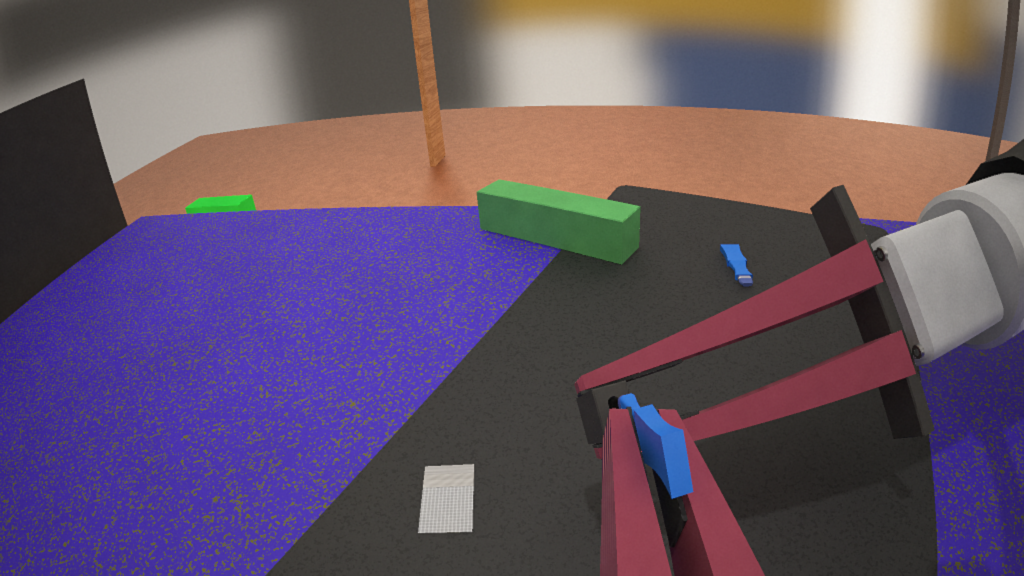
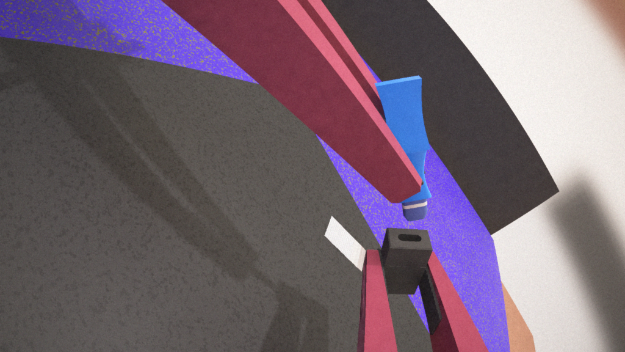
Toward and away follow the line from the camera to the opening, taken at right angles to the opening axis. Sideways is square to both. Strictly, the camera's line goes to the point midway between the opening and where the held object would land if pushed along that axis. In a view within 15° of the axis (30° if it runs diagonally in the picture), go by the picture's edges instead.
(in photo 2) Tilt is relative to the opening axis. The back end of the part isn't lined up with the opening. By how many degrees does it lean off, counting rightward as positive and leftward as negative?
-18°
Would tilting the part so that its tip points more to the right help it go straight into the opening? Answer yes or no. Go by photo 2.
no
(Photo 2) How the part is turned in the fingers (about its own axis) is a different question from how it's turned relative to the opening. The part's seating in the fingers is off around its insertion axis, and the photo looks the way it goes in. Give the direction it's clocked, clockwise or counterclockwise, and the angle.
counterclockwise, 16°
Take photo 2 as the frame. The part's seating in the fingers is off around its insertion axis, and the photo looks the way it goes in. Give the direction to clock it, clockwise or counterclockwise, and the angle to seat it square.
clockwise, 16°
